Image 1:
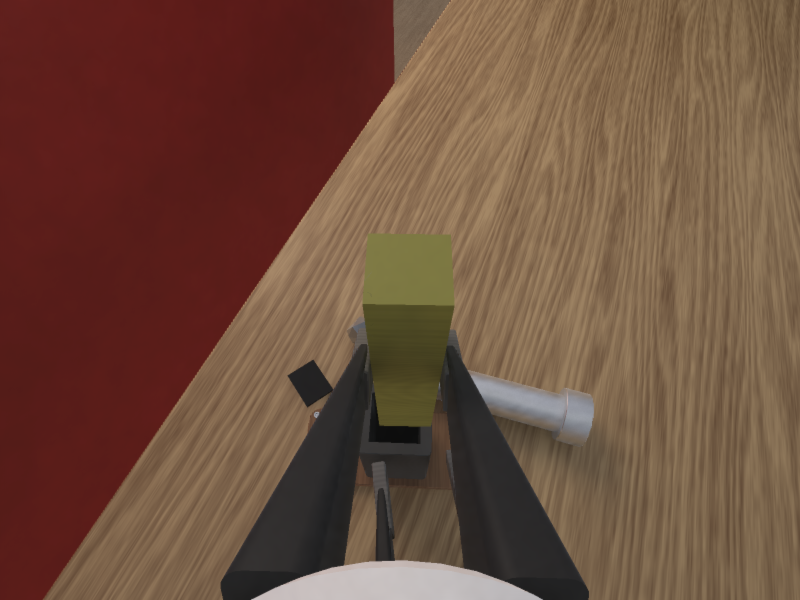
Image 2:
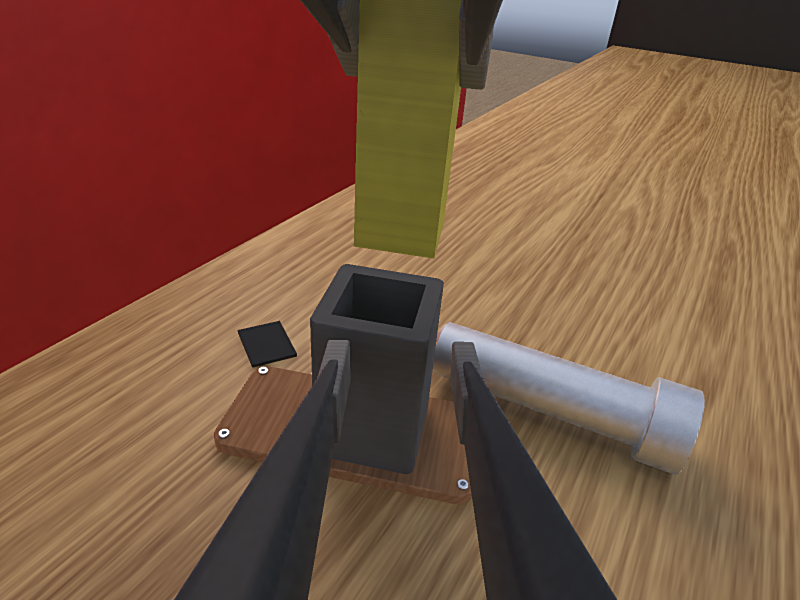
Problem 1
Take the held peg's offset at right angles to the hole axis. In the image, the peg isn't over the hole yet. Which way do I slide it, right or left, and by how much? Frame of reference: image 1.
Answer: Left, 6 mm

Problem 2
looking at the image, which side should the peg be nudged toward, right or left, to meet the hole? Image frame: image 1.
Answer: left

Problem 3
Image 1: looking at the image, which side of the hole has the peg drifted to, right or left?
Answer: right
